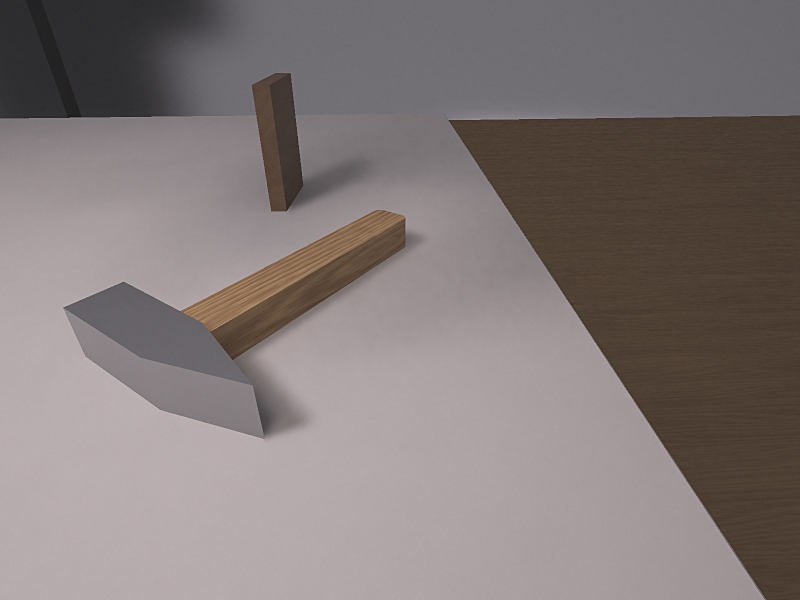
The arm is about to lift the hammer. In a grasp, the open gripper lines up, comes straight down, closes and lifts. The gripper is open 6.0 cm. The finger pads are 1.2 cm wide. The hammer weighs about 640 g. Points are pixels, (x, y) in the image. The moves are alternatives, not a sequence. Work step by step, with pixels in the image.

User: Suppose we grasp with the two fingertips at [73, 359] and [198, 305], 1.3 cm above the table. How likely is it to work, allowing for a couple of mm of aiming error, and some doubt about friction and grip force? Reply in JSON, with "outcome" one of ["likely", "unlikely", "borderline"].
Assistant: Way in: clear.
The fingers overlap it by 1.6 cm from their tips.
Width at the pads: 2.9 cm
Once gripped, the pads press on it head-on.
Weight: about 640 g
Center of mass: [174, 342], 2.6 cm horizontally from the middle of where it's gripped
The pads can hold that.
Answer: {"outcome": "likely"}

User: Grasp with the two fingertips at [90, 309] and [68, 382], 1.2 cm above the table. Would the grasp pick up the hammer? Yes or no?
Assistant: Way in: clear.
The fingers overlap it by 1.7 cm from their tips.
They meet a corner or a slope.
That's too steep for friction to hold.
Answer: No

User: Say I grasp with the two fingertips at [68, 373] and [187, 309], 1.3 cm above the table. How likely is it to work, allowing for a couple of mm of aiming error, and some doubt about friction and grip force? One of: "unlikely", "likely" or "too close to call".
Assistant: Way in: clear.
The fingers overlap it by 1.6 cm from their tips.
Width at the pads: 2.8 cm
Once gripped, the pads press on it head-on.
Weight: about 640 g
Center of mass: [174, 342], 2.3 cm horizontally from the middle of where it's gripped
The pads can hold that.
Answer: likely

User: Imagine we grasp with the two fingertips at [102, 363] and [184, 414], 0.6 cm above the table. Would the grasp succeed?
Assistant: Way in: a finger hits the hammer at [98, 315].
Answer: No.

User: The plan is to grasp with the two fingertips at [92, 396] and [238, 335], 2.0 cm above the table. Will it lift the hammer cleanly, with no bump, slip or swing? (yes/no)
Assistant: Way in: clear.
The fingers overlap it by 1.0 cm from their tips.
Width at the pads: 2.9 cm
Once gripped, the pads press on it about 10° from head-on.
Weight: about 640 g
Center of mass: [174, 342], 2.2 cm horizontally from the middle of where it's gripped
The pads can hold that.
Answer: yes
